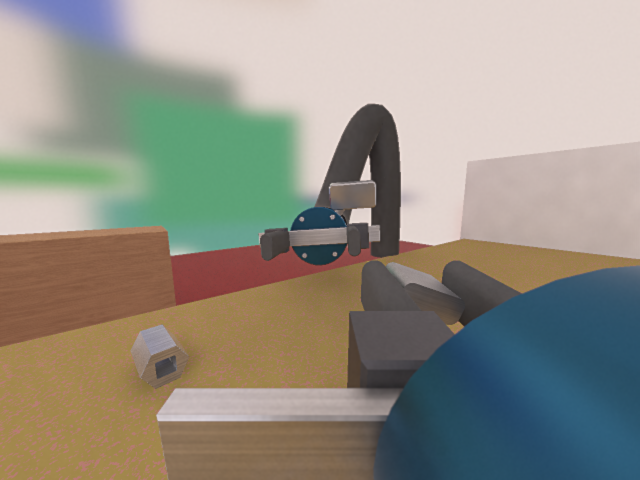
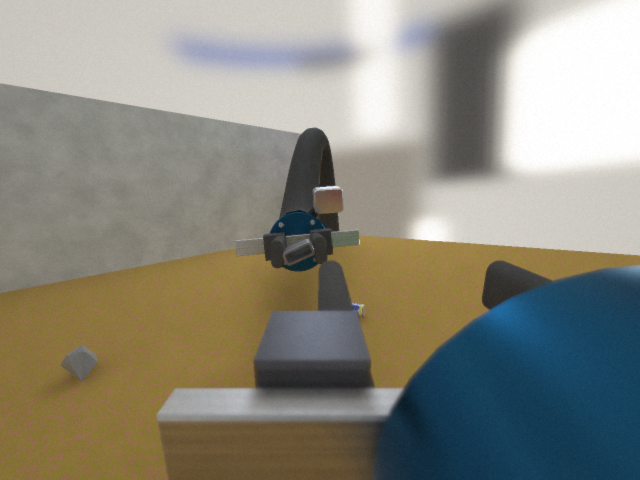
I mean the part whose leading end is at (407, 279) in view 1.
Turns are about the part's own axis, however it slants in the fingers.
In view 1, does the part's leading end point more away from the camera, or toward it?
away

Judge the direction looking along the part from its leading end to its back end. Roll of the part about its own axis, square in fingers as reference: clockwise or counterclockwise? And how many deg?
19° counterclockwise

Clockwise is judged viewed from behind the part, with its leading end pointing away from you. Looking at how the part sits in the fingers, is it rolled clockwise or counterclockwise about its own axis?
clockwise
